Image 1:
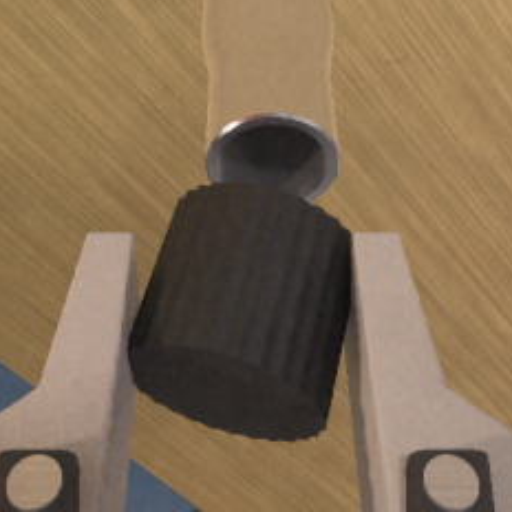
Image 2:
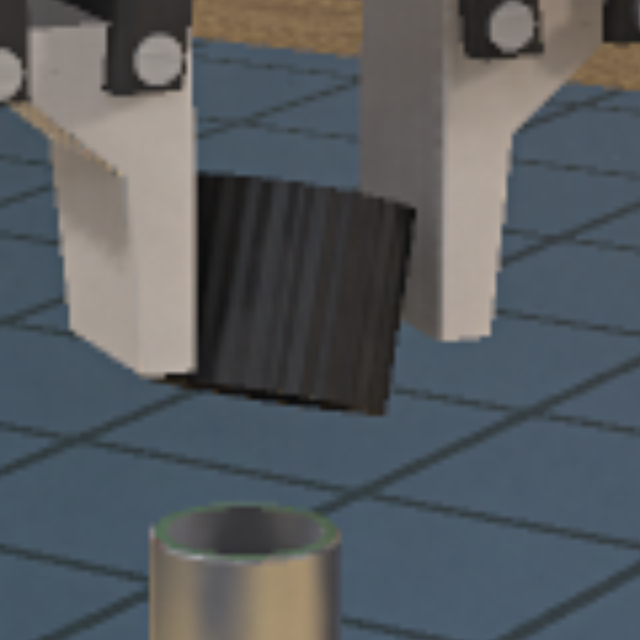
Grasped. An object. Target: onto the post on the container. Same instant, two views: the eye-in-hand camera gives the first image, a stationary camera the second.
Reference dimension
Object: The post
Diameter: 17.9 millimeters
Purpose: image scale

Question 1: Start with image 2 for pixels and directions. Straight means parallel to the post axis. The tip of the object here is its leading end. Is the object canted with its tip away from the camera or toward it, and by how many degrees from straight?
Tip toward the camera, 19°
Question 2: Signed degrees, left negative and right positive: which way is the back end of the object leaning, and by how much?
+9°
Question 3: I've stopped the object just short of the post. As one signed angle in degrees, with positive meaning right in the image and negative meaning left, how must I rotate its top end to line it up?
-9°
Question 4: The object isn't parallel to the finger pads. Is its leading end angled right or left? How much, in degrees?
Left, 15°
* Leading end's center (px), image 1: x=266, y=236
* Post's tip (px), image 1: x=272, y=166
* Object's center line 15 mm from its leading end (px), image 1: x=231, y=358
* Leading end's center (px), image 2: x=263, y=396
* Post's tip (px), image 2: x=245, y=530
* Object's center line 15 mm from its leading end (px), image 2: x=287, y=236
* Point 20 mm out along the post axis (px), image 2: x=245, y=324
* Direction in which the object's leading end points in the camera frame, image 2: [-0.16, 0.99, -0.04]
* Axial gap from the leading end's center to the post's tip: 13.4 mm
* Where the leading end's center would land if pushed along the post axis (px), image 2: x=263, y=533
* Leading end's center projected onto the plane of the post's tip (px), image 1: x=264, y=158
